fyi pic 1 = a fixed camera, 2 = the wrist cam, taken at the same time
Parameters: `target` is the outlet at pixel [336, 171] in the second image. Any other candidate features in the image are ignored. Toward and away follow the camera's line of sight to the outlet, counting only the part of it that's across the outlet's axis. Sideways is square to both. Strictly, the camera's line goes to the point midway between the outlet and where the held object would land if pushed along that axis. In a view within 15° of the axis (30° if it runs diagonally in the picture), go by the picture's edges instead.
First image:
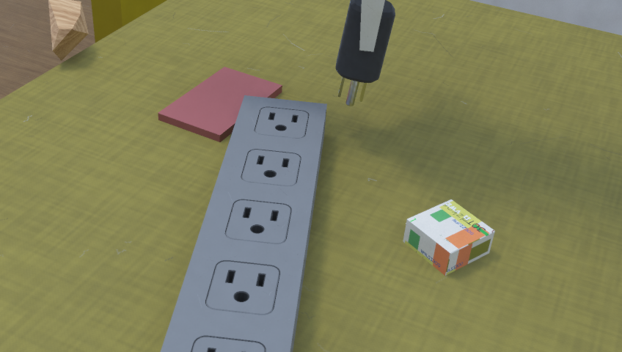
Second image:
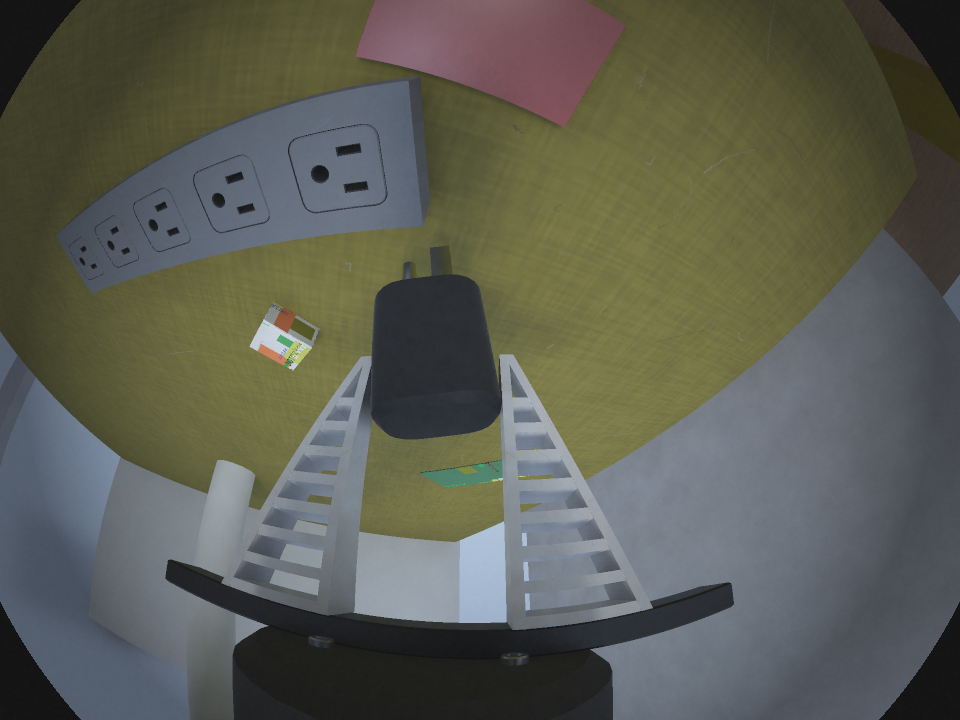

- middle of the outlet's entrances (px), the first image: (282, 122)
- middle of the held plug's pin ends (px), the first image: (349, 100)
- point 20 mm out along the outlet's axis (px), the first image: (283, 89)
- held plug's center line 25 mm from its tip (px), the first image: (359, 59)
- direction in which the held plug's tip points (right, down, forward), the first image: [-0.20, 0.86, 0.46]
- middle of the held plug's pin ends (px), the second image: (426, 263)
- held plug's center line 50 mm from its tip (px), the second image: (435, 397)
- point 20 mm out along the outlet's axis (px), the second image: (311, 198)
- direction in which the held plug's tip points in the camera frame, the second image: [-0.14, -0.85, 0.51]
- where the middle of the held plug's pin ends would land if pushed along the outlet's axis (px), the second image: (427, 257)
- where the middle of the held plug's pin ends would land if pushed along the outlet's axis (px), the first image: (349, 106)
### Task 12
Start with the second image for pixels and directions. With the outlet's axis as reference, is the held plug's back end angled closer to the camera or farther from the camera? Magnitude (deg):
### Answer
farther, 2 degrees
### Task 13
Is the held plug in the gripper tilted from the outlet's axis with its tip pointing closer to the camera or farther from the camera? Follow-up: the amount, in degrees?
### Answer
closer, 2 degrees
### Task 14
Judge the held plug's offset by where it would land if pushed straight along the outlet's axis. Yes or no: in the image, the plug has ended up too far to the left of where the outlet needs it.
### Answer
No
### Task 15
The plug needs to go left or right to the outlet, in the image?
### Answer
Left
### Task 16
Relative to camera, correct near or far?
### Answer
Near
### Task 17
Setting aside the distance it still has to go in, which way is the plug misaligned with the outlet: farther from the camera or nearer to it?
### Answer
Farther
